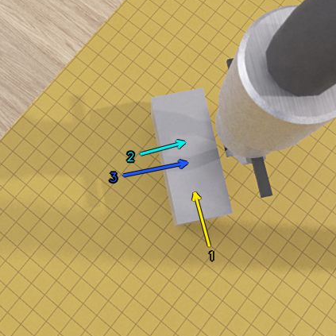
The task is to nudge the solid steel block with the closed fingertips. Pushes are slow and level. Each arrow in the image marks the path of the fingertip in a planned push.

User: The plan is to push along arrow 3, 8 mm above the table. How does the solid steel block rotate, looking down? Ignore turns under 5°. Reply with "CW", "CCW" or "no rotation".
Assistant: no rotation
